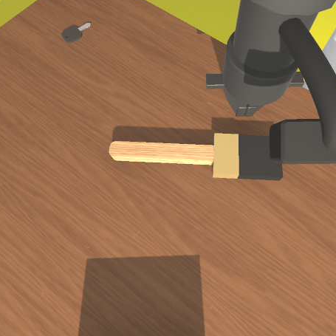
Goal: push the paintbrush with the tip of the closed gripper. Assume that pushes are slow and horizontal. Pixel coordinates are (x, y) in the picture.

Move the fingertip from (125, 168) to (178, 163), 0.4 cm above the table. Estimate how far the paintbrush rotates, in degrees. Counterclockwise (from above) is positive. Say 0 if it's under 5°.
0
